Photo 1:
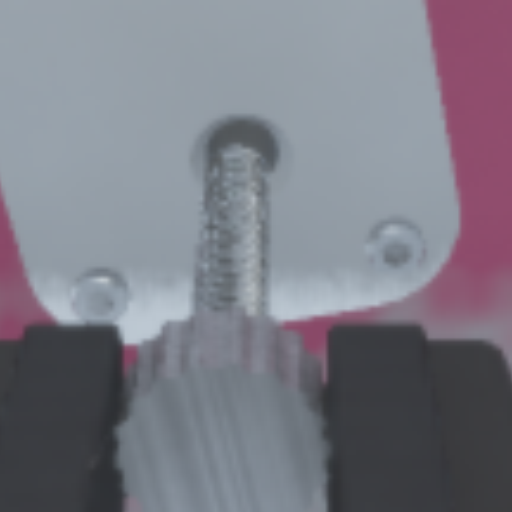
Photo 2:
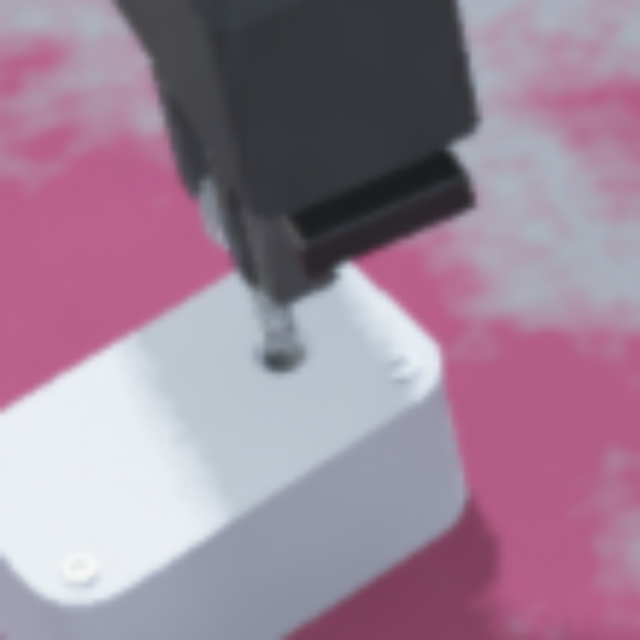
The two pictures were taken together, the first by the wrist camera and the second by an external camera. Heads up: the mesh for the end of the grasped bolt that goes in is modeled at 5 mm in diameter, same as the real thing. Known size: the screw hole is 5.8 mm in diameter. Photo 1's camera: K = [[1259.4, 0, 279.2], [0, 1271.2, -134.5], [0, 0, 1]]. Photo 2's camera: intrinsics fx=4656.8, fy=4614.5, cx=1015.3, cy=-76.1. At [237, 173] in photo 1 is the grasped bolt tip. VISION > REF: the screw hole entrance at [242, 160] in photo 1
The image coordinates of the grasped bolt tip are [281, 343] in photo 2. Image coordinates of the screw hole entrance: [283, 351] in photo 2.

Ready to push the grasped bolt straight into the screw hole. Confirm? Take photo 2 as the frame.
Yes. It's lined up and straight, so guide it straight in.
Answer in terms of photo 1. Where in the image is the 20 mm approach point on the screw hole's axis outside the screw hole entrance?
[233, 332]
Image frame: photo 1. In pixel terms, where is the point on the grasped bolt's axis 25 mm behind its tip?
[224, 411]
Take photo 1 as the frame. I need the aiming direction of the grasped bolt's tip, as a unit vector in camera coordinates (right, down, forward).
[0.00, -0.31, 0.95]
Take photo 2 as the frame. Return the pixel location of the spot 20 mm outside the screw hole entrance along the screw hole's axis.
[258, 245]
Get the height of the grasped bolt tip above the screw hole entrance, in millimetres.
1.9 mm
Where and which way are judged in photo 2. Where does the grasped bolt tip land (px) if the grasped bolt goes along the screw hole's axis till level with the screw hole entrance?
[283, 352]
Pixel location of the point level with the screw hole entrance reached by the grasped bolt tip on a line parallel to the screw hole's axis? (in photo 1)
[237, 159]
